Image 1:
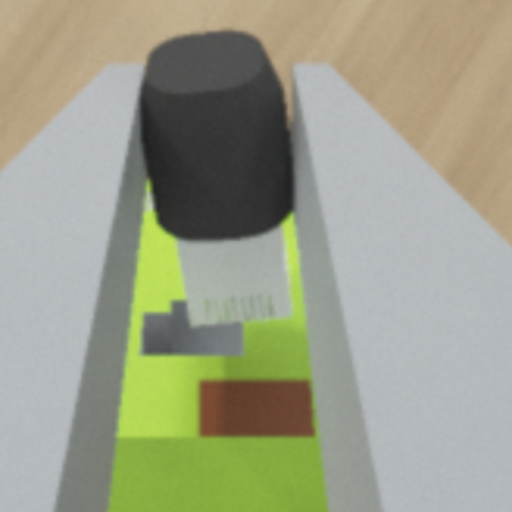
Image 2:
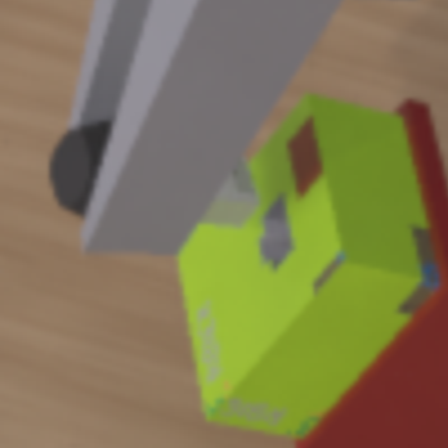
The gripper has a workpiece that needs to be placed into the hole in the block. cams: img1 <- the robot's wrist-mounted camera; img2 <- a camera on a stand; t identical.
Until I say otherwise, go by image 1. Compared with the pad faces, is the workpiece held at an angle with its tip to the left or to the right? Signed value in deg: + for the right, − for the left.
7
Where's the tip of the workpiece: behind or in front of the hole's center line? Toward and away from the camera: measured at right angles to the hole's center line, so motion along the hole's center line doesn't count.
in front
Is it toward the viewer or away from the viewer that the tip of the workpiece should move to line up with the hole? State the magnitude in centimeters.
away, 0.24 cm
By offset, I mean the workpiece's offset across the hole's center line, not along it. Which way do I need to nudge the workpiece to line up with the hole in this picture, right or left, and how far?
Left, 5.8 mm
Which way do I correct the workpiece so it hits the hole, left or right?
left
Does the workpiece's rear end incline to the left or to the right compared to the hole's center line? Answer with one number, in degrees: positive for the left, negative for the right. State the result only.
7
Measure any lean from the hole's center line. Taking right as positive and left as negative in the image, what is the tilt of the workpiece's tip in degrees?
7°
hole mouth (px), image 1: [191, 334]
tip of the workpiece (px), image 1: [241, 302]
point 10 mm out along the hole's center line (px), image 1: [191, 270]
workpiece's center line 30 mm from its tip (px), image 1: [208, 87]
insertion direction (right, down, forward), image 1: [0.00, 0.88, 0.48]
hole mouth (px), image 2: [277, 232]
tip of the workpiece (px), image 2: [243, 188]
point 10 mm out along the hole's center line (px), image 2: [226, 220]
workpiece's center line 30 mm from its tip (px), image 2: [87, 170]
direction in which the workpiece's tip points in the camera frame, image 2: [0.76, 0.16, 0.63]
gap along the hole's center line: 0.72 cm
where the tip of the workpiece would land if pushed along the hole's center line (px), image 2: [279, 197]
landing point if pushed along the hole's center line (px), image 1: [240, 348]
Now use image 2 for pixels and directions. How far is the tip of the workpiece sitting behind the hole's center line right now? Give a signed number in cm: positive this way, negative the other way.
0.24
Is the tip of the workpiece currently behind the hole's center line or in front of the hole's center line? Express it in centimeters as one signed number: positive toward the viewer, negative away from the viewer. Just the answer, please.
-0.24
